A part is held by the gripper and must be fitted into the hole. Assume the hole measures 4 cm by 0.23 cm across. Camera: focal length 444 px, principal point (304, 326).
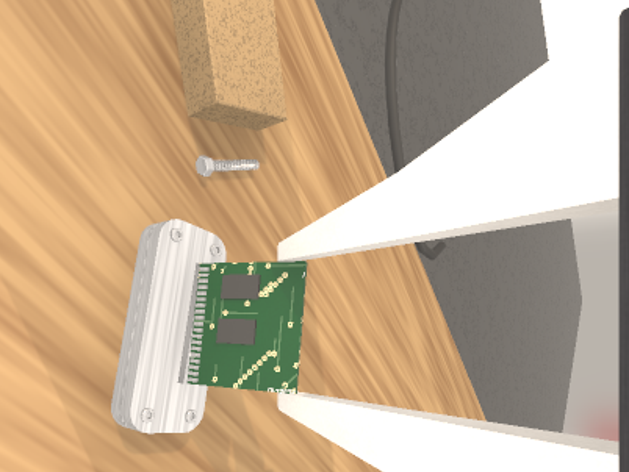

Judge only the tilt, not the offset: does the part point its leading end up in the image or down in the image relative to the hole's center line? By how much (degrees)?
Up, 1°
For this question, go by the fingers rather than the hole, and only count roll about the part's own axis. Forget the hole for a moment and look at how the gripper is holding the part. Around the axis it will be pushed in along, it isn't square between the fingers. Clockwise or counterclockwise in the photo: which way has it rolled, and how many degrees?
clockwise, 7 degrees
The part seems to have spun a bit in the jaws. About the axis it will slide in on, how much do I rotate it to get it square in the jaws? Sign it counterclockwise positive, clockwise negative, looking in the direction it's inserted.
7°
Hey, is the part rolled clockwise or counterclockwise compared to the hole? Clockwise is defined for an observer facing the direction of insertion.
Counterclockwise
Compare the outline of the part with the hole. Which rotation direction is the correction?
Clockwise
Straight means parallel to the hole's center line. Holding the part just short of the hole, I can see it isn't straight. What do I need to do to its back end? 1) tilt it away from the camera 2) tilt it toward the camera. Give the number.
2
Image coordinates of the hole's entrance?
(190, 322)
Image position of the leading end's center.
(194, 322)
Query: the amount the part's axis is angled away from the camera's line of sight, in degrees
55°
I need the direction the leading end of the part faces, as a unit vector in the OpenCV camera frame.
[-0.93, -0.03, 0.36]
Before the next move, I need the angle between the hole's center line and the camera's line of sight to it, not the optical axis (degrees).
36°
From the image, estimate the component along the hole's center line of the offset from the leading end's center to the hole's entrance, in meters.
0.0024 m
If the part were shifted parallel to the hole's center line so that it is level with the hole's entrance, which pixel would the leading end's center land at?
(189, 322)
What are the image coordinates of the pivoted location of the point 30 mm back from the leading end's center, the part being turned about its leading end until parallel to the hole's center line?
(260, 323)
